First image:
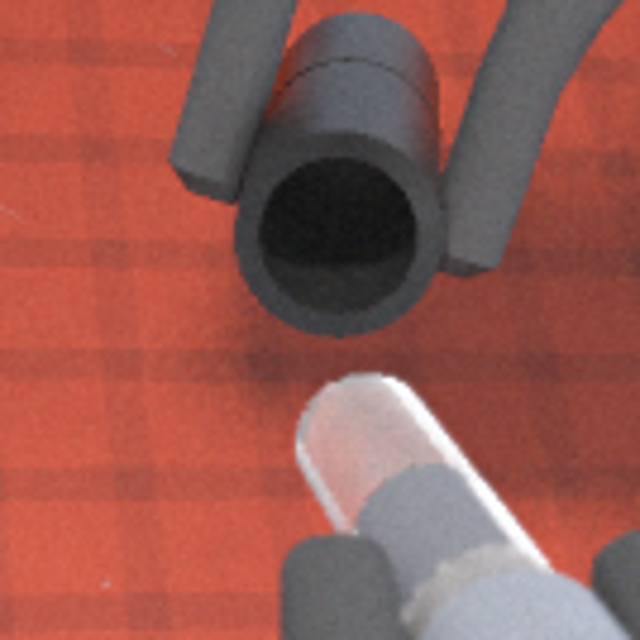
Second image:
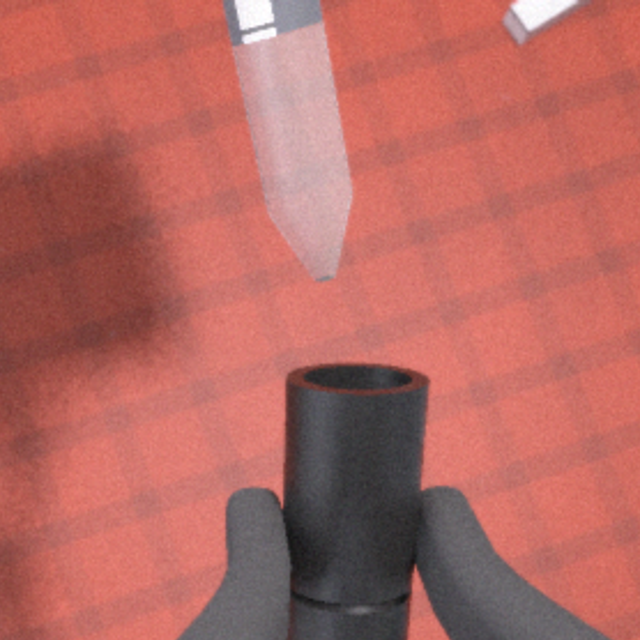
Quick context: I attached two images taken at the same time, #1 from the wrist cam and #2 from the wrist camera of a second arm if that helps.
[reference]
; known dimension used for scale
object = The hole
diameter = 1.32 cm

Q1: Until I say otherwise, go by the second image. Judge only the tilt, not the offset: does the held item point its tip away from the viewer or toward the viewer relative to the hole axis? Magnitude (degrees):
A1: 7° away
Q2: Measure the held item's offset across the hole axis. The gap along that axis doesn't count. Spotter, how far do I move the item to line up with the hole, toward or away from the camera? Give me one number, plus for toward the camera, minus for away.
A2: +9.1 mm
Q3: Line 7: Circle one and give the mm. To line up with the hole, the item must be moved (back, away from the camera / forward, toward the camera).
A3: Forward, toward the camera, 9.1 mm
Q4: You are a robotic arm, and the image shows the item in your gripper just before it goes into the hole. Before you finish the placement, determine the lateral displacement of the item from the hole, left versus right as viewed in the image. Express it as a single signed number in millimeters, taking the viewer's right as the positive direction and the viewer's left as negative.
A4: -4.6 mm
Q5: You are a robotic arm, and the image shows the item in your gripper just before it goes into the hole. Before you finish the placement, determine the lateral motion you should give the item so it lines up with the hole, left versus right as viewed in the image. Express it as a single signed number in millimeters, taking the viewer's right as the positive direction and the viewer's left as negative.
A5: +4.6 mm
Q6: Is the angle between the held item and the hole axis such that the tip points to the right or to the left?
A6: Right
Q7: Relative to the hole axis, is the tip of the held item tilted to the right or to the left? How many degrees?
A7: 13° right
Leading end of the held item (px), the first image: (334, 398)
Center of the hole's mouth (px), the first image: (337, 237)
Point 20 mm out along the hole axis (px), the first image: (328, 314)
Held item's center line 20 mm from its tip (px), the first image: (396, 490)
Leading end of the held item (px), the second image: (324, 278)
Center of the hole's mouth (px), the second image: (357, 377)
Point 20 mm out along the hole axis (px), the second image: (367, 203)
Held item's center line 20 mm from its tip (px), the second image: (292, 111)
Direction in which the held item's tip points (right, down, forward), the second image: [0.25, 0.85, 0.46]
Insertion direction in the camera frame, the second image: [0.00, 0.92, 0.39]
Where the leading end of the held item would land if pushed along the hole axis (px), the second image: (321, 361)
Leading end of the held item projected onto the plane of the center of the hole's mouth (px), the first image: (339, 354)
